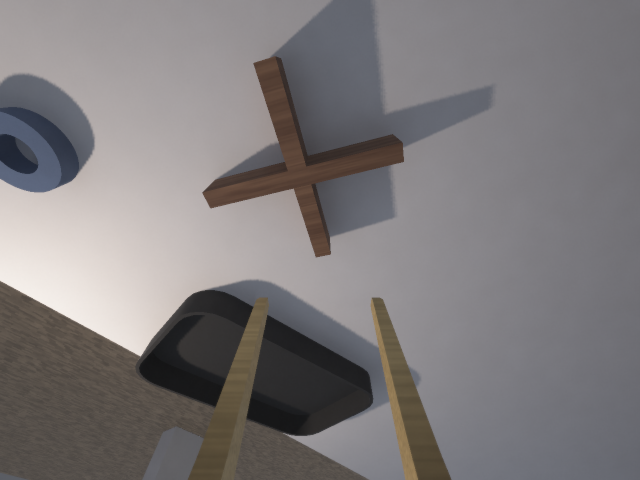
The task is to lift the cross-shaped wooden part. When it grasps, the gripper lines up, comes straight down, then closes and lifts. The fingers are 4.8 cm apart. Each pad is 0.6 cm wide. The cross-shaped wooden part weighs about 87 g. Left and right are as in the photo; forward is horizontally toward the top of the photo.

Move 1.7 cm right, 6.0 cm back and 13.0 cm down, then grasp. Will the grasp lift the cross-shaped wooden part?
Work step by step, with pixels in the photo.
Open fingertips: (312, 248) and (360, 248)
Their height above the table: 1.7 cm
Way in: clear.
The fingers overlap it by 1.4 cm from their tips.
They meet a corner or a slope.
That's too steep for friction to hold.
Answer: No
